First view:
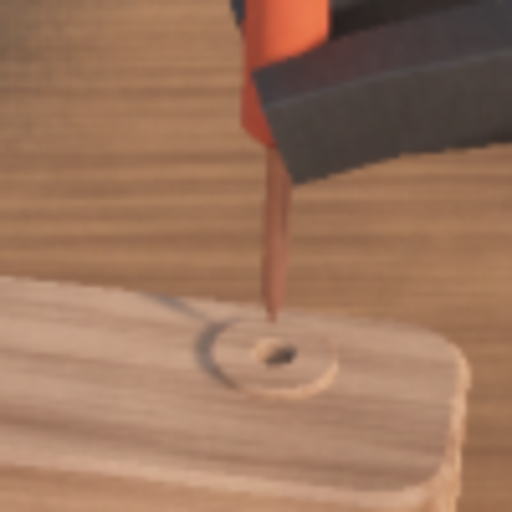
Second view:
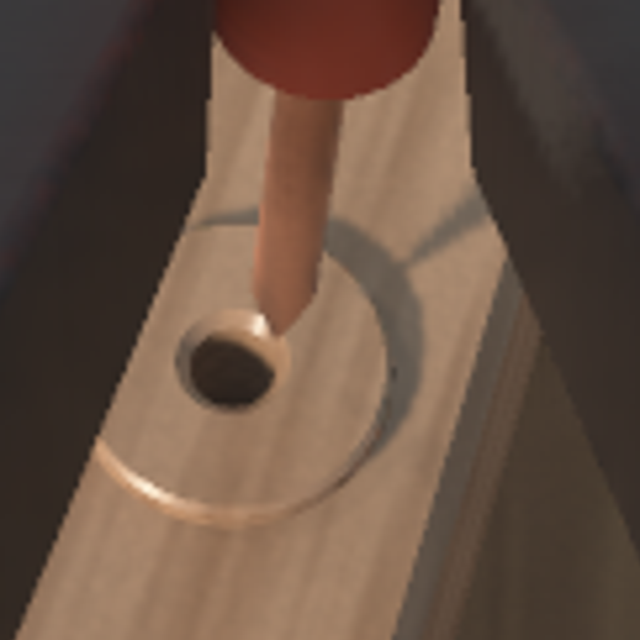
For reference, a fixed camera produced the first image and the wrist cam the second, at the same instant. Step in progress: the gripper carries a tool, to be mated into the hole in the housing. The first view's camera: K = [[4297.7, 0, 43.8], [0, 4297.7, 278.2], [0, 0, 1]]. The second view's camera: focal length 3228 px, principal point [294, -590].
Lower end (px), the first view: [272, 324]
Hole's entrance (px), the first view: [274, 352]
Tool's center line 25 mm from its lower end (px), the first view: [279, 174]
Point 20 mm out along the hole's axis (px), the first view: [281, 238]
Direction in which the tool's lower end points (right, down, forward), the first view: [-0.01, 0.84, 0.54]
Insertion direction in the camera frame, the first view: [-0.02, 0.81, 0.58]
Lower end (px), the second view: [277, 334]
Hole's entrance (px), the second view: [232, 361]
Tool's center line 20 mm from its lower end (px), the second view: [303, 146]
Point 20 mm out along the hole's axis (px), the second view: [233, 177]
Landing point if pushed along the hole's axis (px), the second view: [276, 361]
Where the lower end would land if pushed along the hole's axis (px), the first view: [271, 341]
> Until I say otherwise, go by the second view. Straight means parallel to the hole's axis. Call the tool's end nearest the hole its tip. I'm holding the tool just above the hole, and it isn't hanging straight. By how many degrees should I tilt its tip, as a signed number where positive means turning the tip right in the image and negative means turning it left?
3°
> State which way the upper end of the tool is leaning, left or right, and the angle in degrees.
Right, 3 degrees
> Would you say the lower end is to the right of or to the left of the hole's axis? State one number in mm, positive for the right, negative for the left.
+2.5
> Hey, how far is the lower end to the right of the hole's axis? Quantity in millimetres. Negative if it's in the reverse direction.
+2.5
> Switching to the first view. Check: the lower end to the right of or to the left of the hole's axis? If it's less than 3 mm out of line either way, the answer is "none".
none
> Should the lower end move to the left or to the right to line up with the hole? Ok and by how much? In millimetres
Right, 0.5 mm
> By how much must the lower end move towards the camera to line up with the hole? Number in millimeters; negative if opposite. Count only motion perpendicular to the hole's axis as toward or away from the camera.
+2.5
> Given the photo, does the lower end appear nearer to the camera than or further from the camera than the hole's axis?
Further
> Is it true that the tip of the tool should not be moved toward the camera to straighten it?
Yes
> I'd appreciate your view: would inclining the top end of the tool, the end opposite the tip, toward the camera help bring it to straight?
Yes
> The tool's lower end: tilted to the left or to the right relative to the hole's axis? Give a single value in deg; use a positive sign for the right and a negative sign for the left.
+1
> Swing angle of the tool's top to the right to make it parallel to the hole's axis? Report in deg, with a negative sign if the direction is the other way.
+1
